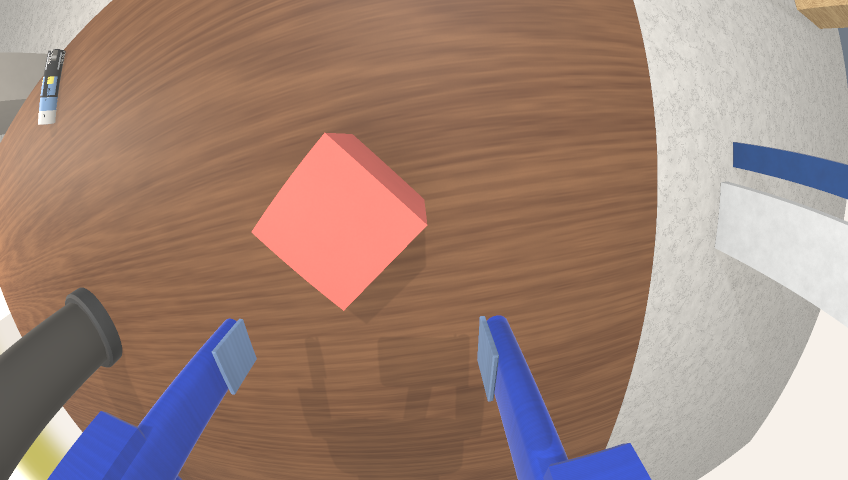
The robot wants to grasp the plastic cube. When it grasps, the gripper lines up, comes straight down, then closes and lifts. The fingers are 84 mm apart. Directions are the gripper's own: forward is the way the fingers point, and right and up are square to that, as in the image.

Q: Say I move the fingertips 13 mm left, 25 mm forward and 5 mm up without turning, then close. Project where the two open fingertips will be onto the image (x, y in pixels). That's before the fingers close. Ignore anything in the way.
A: (247, 297) and (436, 294)

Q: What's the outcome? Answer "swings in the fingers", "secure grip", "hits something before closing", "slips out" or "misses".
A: misses

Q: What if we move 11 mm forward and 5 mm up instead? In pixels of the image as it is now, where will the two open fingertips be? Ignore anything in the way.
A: (258, 313) and (473, 309)

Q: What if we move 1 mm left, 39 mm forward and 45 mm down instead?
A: (304, 364) and (460, 363)
